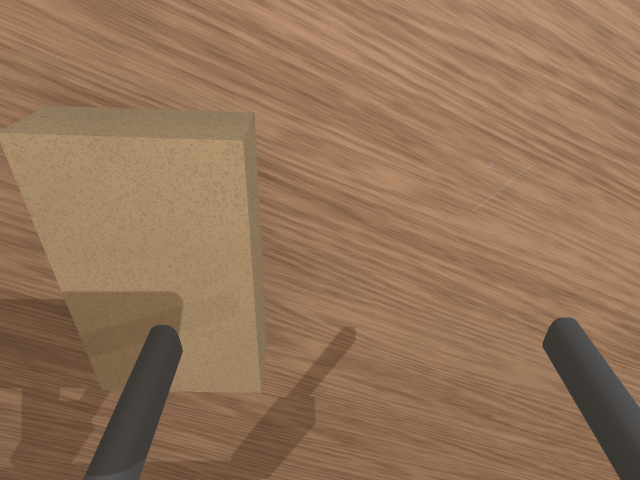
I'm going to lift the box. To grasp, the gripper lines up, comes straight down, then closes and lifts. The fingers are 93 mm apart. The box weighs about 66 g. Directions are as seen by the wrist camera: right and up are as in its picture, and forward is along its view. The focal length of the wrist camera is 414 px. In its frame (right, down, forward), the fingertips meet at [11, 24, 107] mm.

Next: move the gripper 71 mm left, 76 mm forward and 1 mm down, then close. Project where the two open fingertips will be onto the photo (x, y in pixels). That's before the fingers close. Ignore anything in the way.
[79, 298] and [289, 294]

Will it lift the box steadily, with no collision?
Yes

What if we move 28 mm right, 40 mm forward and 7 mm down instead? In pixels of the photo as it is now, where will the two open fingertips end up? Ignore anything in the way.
[298, 331] and [560, 326]

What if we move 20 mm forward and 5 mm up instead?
[204, 306] and [507, 300]

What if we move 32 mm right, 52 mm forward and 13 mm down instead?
[309, 339] and [552, 335]

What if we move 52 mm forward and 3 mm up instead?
[227, 296] and [469, 292]

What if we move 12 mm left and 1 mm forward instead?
[138, 336] and [494, 329]

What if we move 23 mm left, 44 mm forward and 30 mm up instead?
[159, 227] and [414, 222]

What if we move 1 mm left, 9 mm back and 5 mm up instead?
[163, 325] and [557, 318]

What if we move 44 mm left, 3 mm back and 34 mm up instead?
[4, 203] and [374, 196]
